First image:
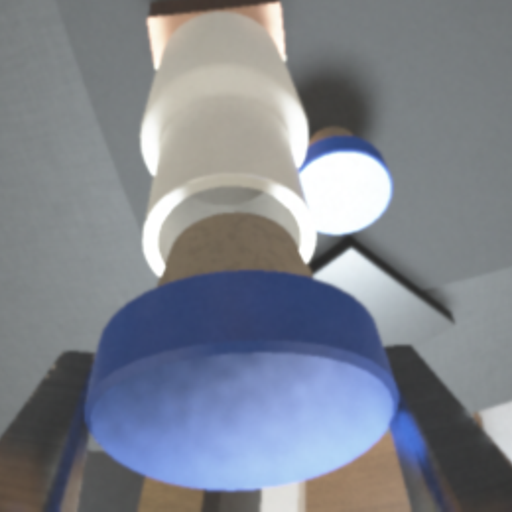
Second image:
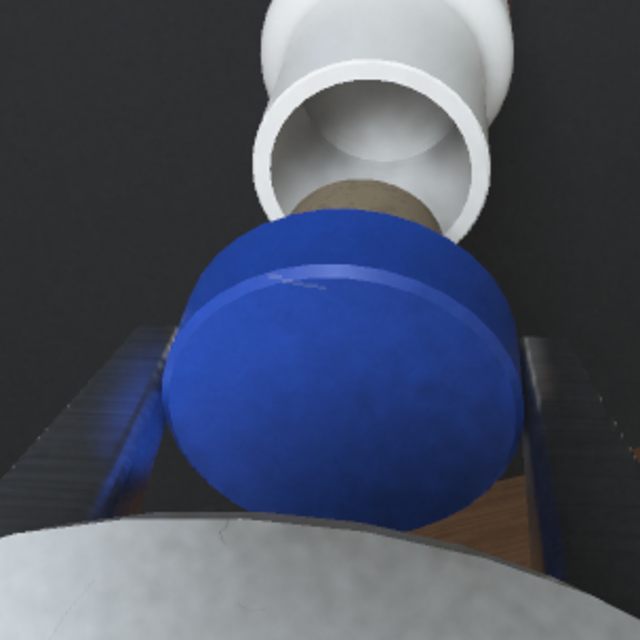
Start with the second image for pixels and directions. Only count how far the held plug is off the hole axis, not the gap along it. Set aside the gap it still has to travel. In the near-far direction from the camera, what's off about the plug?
It's too far from the camera.
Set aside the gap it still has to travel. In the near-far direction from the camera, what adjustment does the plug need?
Move it nearer the camera.
